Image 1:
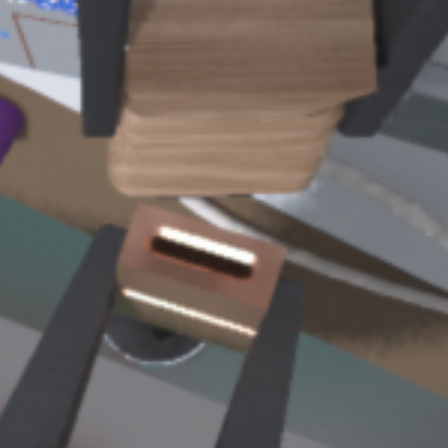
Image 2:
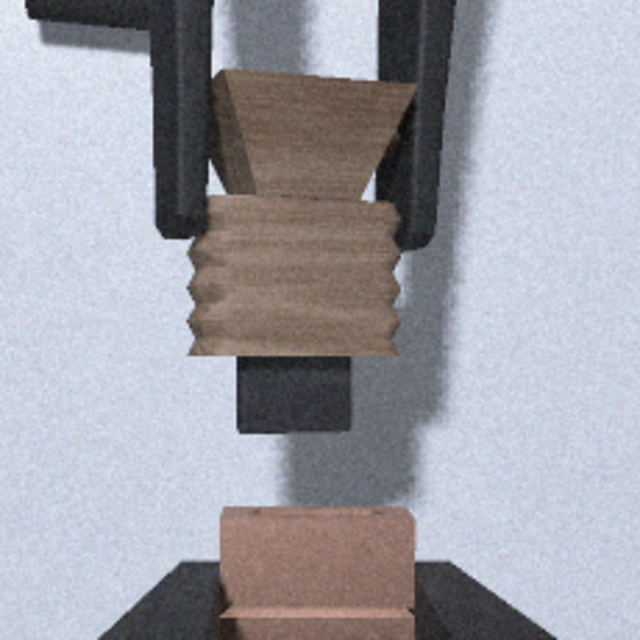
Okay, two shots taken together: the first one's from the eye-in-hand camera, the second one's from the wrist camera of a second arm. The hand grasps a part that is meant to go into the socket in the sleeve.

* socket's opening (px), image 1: (202, 255)
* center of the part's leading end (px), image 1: (203, 190)
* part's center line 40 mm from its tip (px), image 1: (245, 17)
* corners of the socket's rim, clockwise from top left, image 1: (154, 230), (255, 261), (250, 280), (148, 248)
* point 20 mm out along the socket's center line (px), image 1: (218, 196)
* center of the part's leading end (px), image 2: (295, 432)
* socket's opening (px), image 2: (316, 512)
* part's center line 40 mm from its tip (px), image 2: (295, 113)
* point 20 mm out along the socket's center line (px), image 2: (316, 349)
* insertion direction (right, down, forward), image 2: [0.00, 1.00, 0.06]
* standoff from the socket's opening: 9 mm
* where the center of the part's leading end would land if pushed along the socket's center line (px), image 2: (294, 506)
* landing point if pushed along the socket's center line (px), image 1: (196, 217)
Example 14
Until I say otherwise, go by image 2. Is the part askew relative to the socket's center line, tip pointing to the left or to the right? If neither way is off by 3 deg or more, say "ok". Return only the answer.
ok
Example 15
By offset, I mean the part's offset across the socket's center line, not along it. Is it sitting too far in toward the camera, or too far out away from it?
Too far out away from it
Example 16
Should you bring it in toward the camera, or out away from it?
In toward the camera
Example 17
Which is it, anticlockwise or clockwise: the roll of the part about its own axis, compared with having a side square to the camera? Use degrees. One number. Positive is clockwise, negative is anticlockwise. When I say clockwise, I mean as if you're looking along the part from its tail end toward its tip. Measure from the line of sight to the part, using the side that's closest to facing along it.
-20
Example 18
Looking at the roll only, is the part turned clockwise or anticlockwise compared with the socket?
anticlockwise
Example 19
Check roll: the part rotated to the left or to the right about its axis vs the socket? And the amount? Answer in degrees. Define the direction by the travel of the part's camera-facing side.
right, 19 deg
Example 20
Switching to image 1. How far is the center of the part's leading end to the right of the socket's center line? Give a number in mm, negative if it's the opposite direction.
-2
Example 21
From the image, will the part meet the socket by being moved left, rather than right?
No
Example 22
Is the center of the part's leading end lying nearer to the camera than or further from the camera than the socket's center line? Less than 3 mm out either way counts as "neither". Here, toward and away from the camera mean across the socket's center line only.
further
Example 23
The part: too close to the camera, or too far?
Too far
